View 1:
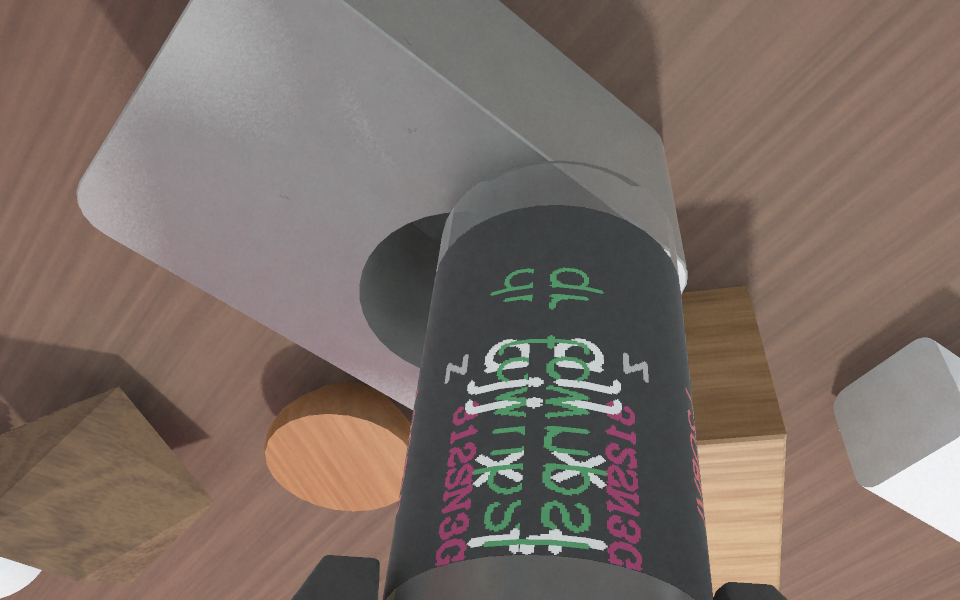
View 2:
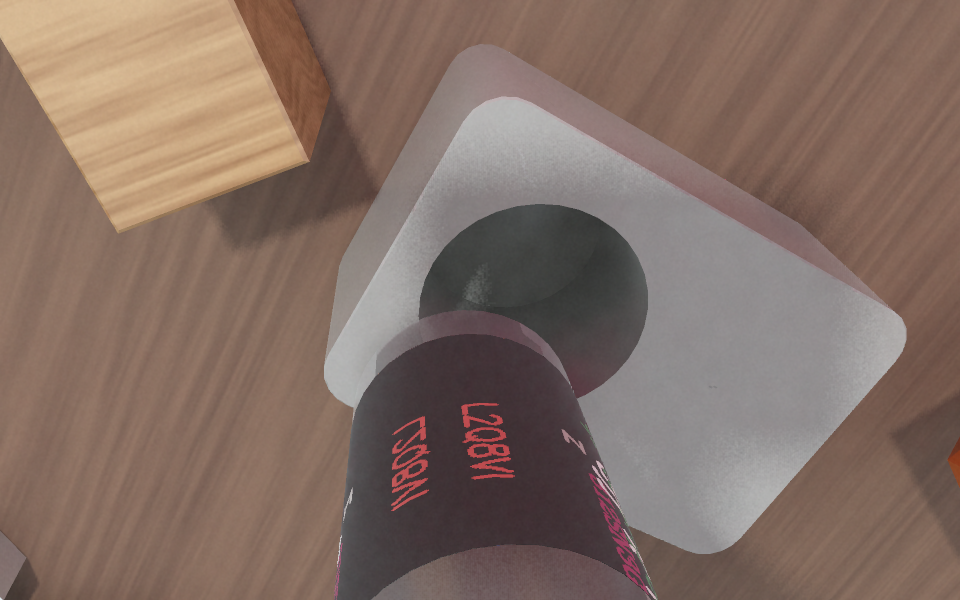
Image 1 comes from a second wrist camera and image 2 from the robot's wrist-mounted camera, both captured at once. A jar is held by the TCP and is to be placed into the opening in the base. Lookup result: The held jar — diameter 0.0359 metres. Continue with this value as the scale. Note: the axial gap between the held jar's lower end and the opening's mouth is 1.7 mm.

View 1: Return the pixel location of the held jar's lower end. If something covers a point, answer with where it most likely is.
(557, 244)
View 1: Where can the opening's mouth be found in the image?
(468, 302)
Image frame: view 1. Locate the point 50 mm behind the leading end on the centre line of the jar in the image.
(548, 535)
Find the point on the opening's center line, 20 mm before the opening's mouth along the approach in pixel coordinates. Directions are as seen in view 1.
(459, 388)
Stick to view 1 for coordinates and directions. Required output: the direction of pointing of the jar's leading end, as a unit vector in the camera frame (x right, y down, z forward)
[0.08, -0.72, 0.69]
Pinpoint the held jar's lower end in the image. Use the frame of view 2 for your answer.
(463, 405)
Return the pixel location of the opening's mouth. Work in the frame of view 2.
(534, 312)
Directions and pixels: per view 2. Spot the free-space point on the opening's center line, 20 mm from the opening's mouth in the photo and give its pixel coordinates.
(553, 378)
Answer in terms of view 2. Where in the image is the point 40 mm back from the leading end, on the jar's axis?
(484, 556)
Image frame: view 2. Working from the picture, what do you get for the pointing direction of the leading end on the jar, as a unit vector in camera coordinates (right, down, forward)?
[-0.09, -0.36, 0.93]
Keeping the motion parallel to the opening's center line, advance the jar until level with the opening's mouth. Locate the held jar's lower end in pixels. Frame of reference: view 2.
(462, 399)
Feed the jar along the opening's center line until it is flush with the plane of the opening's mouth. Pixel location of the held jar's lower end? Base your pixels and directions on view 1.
(557, 238)
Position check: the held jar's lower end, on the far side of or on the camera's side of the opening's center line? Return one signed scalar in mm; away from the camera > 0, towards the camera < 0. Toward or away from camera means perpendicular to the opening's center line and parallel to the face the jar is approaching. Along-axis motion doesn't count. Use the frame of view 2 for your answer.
13.9
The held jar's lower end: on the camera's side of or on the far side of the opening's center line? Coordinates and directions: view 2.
far side
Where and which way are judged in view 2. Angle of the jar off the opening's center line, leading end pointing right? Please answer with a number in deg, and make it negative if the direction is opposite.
-1
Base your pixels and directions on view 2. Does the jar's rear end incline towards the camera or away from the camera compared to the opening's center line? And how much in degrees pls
towards, 6 degrees
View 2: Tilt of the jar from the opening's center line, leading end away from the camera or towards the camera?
away
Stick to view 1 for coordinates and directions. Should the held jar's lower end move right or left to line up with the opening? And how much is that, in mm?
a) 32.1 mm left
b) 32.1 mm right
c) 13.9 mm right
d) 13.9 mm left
d
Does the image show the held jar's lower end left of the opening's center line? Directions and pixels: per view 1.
no
